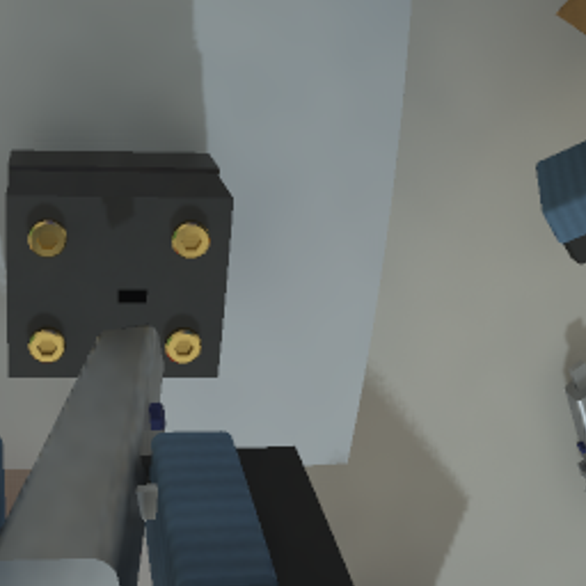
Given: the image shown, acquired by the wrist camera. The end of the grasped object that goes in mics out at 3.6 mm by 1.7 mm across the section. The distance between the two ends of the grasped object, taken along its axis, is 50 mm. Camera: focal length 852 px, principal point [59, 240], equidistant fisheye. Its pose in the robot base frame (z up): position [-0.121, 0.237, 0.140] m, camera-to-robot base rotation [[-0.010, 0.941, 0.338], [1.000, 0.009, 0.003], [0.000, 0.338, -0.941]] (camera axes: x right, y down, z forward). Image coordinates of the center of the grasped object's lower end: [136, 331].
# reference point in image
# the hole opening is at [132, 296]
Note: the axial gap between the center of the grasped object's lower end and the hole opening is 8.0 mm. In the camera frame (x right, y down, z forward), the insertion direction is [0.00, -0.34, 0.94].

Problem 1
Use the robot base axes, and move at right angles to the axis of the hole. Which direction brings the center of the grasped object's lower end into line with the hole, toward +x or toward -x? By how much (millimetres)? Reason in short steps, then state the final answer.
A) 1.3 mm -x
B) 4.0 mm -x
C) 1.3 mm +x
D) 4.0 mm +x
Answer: Move to the right ≈ 0.3 mm, along [-0.22, 0.98, 0.00]
Move away from the viewer ≈ -1.3 mm, along [0.98, 0.22, 0.00]
x: 0.3 × -0.22 + -1.3 × 0.98 = -1.3 mm
Final answer: A
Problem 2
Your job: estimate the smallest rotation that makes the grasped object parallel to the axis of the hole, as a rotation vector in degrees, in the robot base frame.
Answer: [-12, 0, 0]
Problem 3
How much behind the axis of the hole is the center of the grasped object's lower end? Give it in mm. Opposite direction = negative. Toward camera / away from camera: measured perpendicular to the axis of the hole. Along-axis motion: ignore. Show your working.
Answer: Leading end at [136, 331], hole at [132, 296]
Gap along the axis ≈ 8.0 mm
Pushed straight in, it lands at [131, 305]
Its miss has a component of 8.6 px away from the viewer
Scale that way ≈ 6.74 px/mm
Offset = 8.6 / 6.74 = 1.3 mm
Final answer: 1.3
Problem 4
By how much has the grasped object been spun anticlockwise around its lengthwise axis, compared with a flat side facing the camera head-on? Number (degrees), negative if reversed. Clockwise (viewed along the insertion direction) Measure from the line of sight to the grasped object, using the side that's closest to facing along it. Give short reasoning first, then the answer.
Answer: Across its leading end, its midline runs from [122, 332] to [150, 329]
Square to the camera, that would run from [123, 327] to [150, 335]
So it's rolled about 24° anticlockwise
Final answer: 24
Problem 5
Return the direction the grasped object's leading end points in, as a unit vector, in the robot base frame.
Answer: [0.00, 0.20, -0.98]
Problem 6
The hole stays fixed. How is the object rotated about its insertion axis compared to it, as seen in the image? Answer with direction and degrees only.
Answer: counterclockwise 13 degrees
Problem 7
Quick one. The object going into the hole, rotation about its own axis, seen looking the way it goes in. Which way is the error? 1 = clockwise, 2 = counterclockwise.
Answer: 2
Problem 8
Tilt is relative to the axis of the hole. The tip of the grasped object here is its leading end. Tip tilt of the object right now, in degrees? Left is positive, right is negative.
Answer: -11°
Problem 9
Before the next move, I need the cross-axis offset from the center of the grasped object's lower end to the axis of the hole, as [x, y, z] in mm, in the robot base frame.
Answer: [-1.3, 0.0, 0.0]
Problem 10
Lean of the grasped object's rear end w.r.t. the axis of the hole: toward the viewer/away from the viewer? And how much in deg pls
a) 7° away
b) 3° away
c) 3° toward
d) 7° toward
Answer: c
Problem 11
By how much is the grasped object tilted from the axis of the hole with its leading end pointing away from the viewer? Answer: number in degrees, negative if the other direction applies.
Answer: 3
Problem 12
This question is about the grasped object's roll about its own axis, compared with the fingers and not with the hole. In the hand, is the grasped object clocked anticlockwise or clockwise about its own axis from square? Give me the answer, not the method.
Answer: anticlockwise
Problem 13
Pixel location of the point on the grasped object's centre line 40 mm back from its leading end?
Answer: [79, 527]
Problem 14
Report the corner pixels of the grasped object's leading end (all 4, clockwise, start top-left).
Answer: [121, 326], [149, 323], [151, 335], [124, 338]
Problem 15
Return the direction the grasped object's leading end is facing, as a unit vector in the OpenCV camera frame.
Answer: [0.20, -0.33, 0.92]
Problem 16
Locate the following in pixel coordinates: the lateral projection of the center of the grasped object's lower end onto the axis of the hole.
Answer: [137, 321]
